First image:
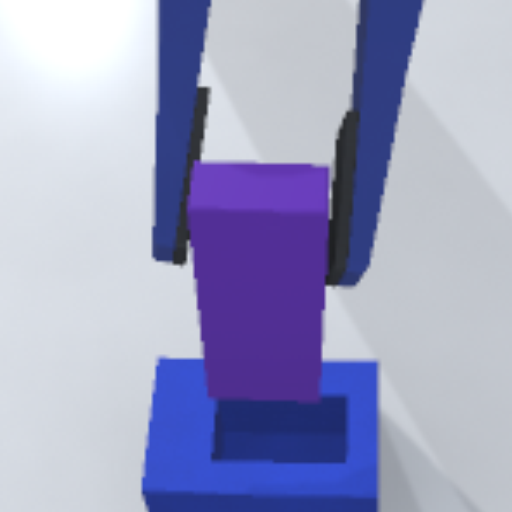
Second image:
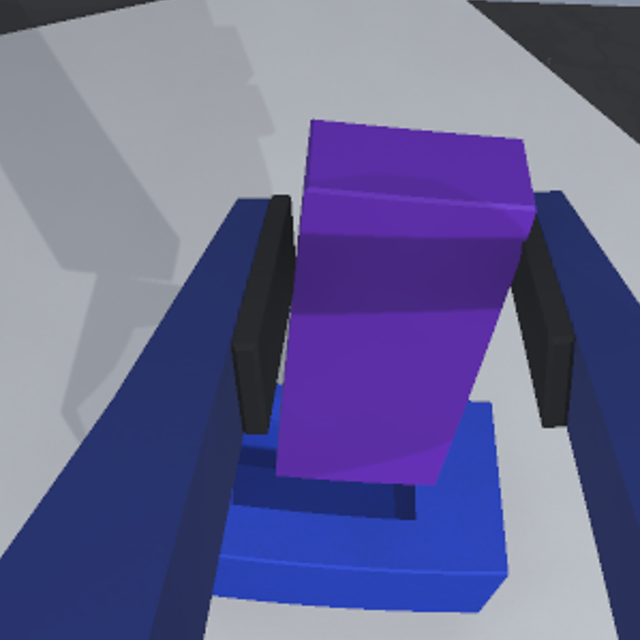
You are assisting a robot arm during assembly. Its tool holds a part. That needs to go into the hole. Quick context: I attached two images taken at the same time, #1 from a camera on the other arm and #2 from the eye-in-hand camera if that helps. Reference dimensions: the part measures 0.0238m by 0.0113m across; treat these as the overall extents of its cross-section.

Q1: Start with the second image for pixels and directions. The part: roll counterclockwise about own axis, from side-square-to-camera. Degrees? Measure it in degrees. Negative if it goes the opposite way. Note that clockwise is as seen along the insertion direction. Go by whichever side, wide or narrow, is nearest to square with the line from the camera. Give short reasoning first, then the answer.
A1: Across its tip, its midline runs from [277, 445] to [432, 455]
Square to the camera, that would run from [279, 433] to [431, 467]
So it's rolled about 11° counterclockwise
Answer: 11
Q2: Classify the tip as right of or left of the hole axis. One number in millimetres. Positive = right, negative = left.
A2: 3.7
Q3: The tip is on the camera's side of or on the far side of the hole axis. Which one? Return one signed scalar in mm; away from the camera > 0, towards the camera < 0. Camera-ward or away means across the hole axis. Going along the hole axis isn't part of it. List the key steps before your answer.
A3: The second image: tip at [355, 451], hole at [326, 468]
The first image: tip at [265, 378], hole at [280, 427]
Let g be the gap along the axis, d the offset away from the second image's camera, and s the offset to the right in the second image
s ≈ 3.7 mm
In the second image it looks 3.9 mm out along the axis: 0.48 g + 0.88 d - 0.02 s = 3.9
In the first image it looks 10.9 mm out along the axis: 0.49 g - 0.82 d + 0.3 s = 10.9
Solving: g = 14.4 mm, d = -3.3 mm
Answer: -3.3
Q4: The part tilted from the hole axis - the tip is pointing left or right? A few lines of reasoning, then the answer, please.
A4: Tip at [355, 451]
50 mm back along its center line: [404, 237]
If it were straight, that would be at [421, 239]
The difference has a component of 17.2 px left
At about 8.8 px/mm, that's 17.2 / 8.8 = 2.0 mm
Its tail end leans asin(2.0 / 50) = 2° that way, so its tip points right
Answer: right
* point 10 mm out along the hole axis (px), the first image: [278, 405]
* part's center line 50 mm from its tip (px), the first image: [260, 230]
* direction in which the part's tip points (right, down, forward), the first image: [-0.01, 0.64, 0.77]
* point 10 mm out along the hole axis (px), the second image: [333, 440]
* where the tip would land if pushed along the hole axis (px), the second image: [342, 491]
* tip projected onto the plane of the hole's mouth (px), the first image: [268, 411]
